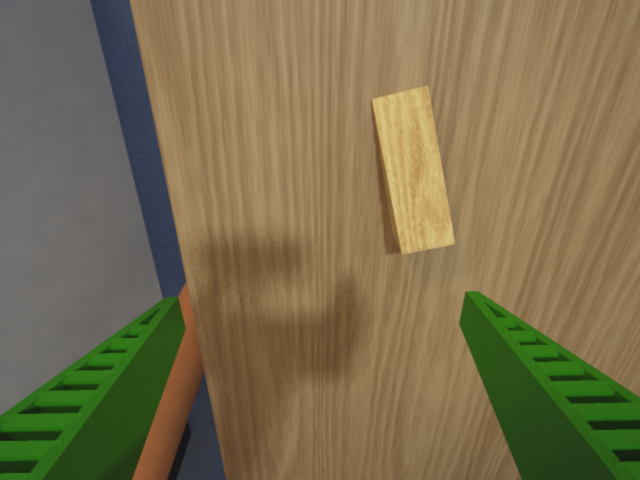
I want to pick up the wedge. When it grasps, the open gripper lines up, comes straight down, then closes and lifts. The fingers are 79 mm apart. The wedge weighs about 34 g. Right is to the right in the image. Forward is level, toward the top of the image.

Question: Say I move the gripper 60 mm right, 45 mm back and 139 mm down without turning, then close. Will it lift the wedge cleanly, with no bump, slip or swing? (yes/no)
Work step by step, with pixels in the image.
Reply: Open fingertips: [349, 232] and [466, 229]
Their height above the table: 13 mm
Way in: clear.
The fingers overlap it by 20 mm from their tips.
Width at the pads: 34 mm
Once gripped, the pads press on it head-on.
Weight: about 34 g
Center of mass: [414, 189], 30 mm horizontally from the middle of where it's gripped
The pads can hold that.
Answer: yes
